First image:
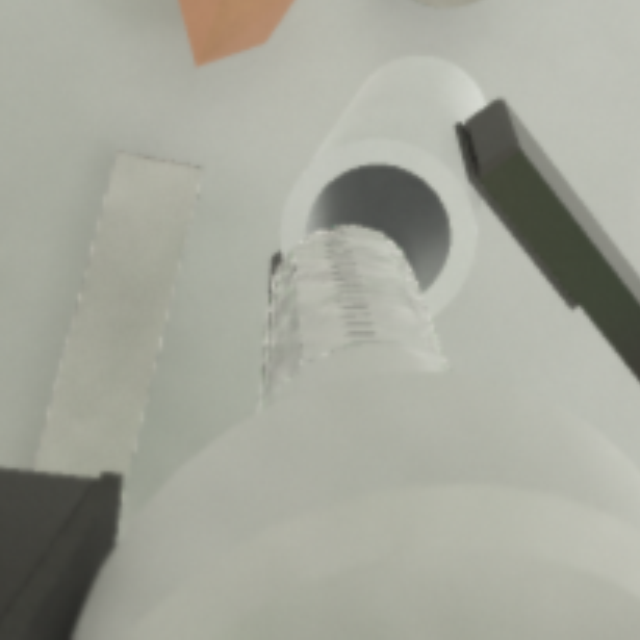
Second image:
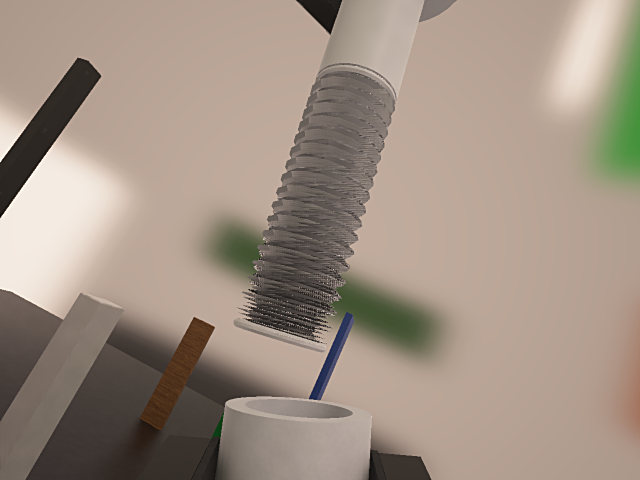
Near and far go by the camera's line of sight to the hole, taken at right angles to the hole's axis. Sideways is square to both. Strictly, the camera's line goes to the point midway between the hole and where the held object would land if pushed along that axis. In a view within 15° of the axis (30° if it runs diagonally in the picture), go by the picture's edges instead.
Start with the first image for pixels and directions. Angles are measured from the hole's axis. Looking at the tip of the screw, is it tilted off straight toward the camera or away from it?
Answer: Away

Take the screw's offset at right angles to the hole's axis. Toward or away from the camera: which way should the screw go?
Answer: Toward the camera

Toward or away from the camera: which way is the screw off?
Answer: Away from the camera

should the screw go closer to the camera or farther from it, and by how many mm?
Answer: closer to the camera, 5.3 mm

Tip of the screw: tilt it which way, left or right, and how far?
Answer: 7° to the right

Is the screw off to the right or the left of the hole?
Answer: It's off to the left.
